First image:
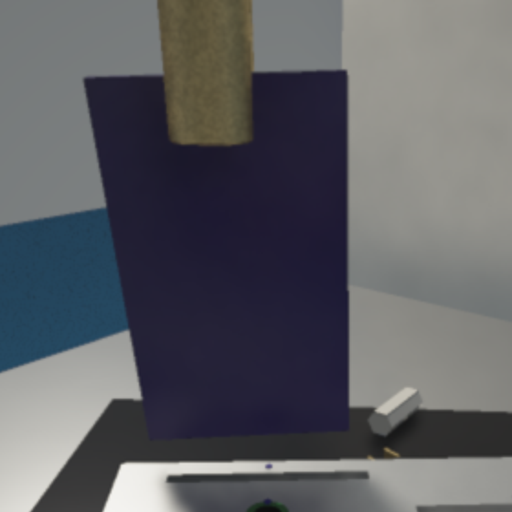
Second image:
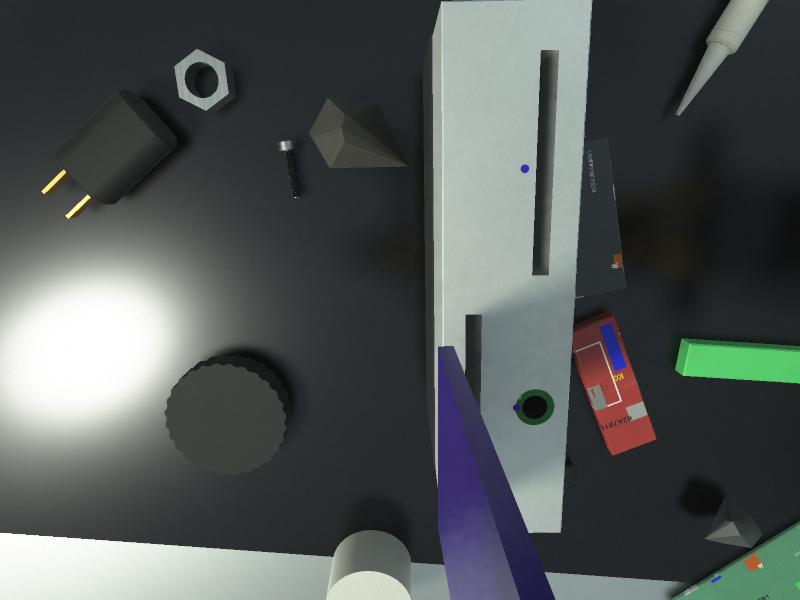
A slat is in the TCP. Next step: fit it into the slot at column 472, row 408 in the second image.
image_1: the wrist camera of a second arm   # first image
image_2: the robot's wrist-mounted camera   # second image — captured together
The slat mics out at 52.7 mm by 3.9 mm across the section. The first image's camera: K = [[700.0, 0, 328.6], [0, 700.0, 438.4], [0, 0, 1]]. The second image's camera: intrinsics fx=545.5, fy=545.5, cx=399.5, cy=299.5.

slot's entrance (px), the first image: [268, 476]
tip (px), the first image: [250, 432]
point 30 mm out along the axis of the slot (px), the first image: [265, 371]
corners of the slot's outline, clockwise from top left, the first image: [167, 474], [368, 470], [369, 479], [165, 482]
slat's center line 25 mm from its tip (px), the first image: [242, 346]
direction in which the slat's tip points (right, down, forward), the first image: [0.02, 0.85, 0.53]
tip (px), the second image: [445, 441]
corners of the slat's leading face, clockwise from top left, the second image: [437, 346], [453, 345], [452, 527], [437, 527]
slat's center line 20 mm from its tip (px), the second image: [457, 489]
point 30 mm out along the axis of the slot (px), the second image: [490, 468]
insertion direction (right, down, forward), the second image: [0.00, -0.25, 0.97]
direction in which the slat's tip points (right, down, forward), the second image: [-0.05, -0.28, 0.96]
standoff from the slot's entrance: 9.0 mm
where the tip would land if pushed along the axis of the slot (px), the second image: [442, 425]
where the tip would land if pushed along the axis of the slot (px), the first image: [251, 461]

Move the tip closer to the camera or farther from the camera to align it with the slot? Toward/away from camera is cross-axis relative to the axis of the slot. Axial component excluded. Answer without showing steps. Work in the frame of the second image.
closer

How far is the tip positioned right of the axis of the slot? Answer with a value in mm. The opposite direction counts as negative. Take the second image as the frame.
-9.0

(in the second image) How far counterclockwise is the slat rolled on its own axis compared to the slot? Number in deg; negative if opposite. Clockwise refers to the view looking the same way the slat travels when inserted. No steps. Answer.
0

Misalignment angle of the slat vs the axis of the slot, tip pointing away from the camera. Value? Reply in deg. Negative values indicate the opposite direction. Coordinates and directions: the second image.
-3

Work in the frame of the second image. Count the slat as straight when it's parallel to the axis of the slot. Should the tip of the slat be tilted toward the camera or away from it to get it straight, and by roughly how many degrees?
Away from the camera, 3°
